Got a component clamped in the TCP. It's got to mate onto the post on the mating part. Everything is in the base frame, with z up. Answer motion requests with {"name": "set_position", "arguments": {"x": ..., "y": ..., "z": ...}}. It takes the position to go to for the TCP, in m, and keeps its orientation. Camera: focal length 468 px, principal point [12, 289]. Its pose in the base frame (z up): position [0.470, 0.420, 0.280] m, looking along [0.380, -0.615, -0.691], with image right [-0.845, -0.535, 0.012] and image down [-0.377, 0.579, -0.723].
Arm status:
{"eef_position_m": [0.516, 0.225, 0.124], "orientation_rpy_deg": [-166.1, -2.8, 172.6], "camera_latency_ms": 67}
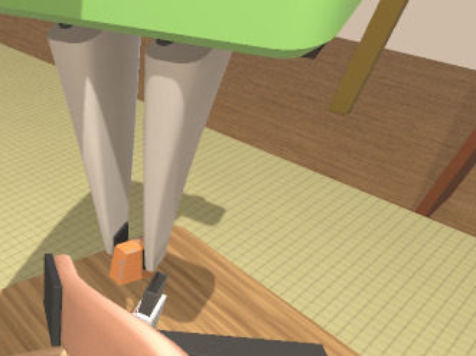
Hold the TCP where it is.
{"name": "set_position", "arguments": {"x": 0.516, "y": 0.225, "z": 0.124}}
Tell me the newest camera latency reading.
67 ms
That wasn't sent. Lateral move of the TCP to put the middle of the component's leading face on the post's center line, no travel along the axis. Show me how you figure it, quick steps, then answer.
Now at [0.516, 0.225, 0.124]
Move by [-0.013, -0.004, 0.000]
x: 0.516 - 0.013 = 0.503
y: 0.225 - 0.004 = 0.221
z: 0.124 + 0.000 = 0.124
Answer: {"name": "set_position", "arguments": {"x": 0.503, "y": 0.221, "z": 0.124}}
